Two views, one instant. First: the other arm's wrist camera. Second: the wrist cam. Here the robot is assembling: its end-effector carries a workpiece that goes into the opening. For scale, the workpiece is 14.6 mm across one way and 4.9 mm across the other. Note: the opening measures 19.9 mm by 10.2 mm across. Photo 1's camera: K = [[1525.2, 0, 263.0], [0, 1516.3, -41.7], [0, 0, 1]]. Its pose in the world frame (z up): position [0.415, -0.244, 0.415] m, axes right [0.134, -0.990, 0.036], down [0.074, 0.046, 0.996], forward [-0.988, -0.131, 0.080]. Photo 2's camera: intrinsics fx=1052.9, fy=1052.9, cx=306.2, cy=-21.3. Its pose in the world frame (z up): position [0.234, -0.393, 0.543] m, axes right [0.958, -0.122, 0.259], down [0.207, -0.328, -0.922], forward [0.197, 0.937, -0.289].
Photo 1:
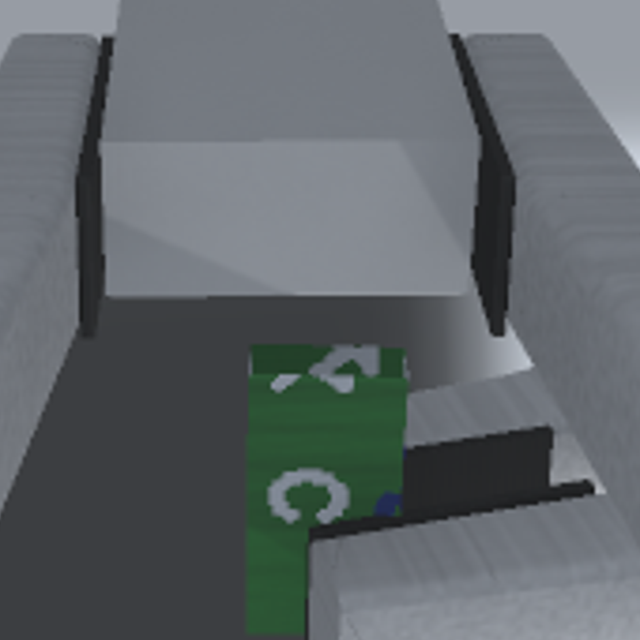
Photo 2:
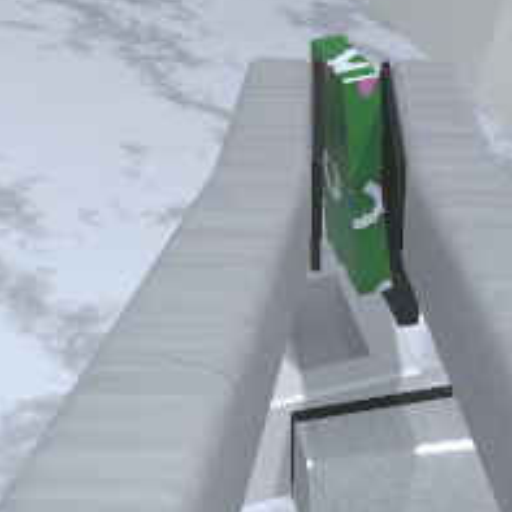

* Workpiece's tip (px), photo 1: [328, 360]
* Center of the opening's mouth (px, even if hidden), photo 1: [291, 229]
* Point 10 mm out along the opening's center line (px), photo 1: [289, 316]
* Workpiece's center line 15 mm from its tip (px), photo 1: [323, 485]
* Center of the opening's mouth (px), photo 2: [319, 319]
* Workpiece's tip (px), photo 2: [358, 264]
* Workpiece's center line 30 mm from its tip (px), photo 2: [344, 73]
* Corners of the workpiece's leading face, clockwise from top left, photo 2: [326, 240], [357, 233], [392, 289], [358, 297]
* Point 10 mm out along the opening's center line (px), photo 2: [314, 262]
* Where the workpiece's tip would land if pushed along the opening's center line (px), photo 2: [362, 325]
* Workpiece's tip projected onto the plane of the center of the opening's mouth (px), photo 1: [331, 265]
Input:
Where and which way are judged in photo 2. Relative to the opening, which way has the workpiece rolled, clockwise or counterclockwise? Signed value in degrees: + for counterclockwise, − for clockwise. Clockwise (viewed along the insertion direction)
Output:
3
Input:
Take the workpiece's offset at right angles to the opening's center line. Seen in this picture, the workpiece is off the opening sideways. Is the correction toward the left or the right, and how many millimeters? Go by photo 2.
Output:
Toward the left, 6 mm
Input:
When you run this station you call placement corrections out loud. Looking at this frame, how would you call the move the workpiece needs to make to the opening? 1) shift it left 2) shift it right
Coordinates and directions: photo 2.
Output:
1
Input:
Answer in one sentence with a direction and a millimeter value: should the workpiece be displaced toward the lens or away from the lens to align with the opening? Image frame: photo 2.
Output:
It should be displaced 2 mm away from the lens.
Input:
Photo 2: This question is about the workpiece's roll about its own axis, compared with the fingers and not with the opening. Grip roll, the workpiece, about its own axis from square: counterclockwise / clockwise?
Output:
Counterclockwise
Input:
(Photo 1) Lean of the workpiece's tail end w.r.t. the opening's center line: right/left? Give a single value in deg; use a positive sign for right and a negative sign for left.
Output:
0
